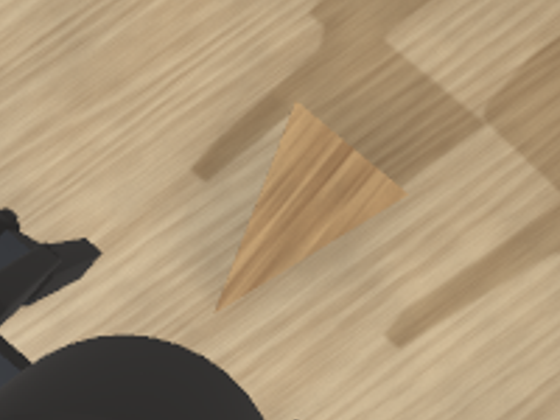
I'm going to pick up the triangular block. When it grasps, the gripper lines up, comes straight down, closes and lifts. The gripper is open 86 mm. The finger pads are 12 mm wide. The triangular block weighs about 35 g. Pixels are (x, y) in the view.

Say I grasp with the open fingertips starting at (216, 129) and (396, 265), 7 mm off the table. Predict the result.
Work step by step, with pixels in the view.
Way in: clear.
The fingers overlap it by 23 mm from their tips.
Width at the pads: 38 mm
Once gripped, the pads press on it about 20° from head-on.
Weight: about 35 g
Center of mass: (303, 201), 2 mm horizontally from the middle of where it's gripped
The pads can hold that.
Answer: It's held firmly, and lifts cleanly.
